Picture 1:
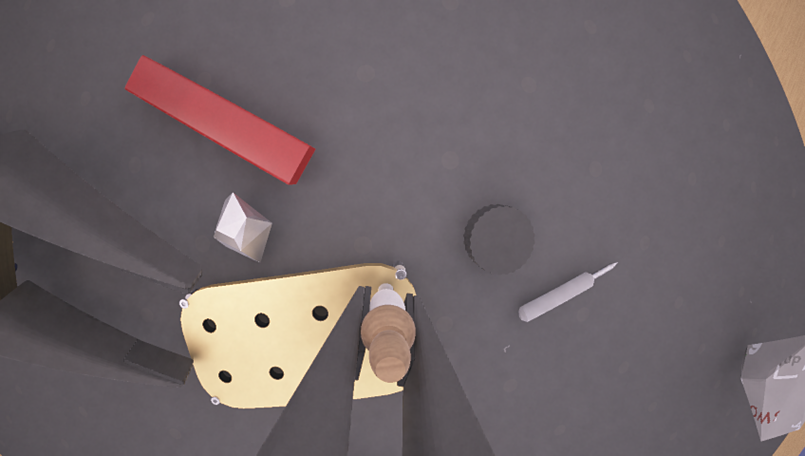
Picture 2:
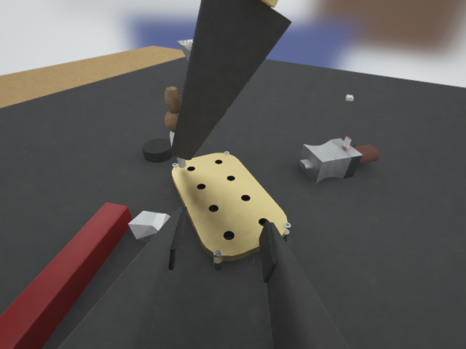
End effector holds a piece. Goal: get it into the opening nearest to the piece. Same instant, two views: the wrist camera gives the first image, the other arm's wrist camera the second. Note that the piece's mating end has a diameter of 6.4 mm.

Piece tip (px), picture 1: (385, 290)
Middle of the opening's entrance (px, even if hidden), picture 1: (381, 304)
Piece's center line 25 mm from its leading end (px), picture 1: (387, 312)
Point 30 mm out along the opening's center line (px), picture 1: (384, 333)
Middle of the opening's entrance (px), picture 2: (191, 168)
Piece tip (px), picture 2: (182, 165)
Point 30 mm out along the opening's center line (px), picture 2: (187, 137)
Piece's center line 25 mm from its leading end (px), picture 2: (178, 140)
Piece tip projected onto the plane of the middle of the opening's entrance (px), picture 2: (182, 168)
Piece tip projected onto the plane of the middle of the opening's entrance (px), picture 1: (385, 288)

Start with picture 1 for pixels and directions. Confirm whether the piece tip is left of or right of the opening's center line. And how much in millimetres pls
Right, 2.5 mm

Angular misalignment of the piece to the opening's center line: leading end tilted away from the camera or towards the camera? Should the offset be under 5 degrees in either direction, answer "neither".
neither

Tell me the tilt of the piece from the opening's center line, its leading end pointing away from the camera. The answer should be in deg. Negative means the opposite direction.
0.5

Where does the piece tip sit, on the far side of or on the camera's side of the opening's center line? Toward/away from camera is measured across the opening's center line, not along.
Camera's side

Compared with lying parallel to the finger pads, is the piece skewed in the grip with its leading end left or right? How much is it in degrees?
Right, 1.8 degrees

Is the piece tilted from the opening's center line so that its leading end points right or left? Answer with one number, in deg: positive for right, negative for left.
1.7

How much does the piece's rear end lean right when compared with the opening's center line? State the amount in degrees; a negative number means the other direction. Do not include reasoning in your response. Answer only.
-1.7

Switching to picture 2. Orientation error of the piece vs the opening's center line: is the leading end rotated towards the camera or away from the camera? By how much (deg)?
Away, 1.8 degrees

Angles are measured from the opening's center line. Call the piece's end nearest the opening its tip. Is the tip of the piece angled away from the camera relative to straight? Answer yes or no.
yes
